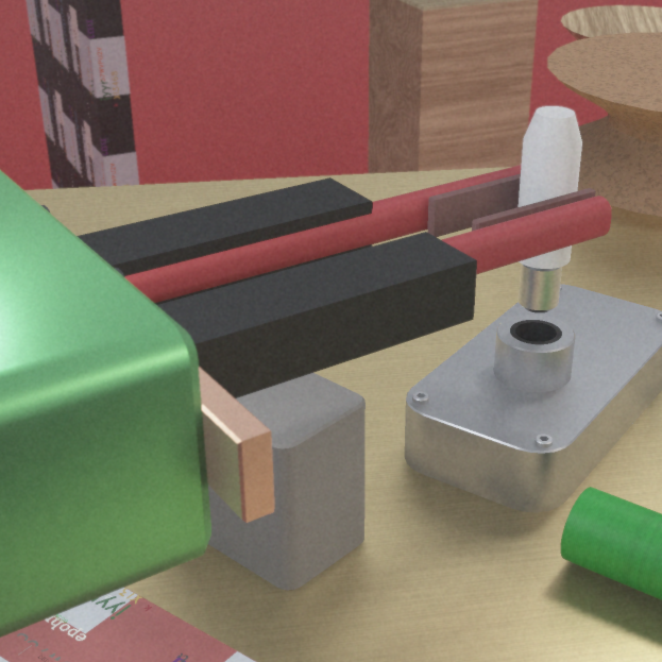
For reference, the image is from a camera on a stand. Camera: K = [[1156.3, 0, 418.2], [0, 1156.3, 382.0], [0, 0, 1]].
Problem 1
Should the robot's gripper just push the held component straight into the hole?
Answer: Yes. It's lined up and straight, so push it straight in.
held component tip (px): [537, 306]
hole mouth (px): [535, 332]
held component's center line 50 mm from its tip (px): [554, 116]
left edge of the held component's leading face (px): [523, 305]
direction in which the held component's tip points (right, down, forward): [-0.03, 0.86, 0.51]
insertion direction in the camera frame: [-0.03, 0.86, 0.51]
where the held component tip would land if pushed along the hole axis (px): [535, 332]
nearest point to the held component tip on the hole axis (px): [538, 306]
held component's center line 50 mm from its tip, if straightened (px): [554, 116]
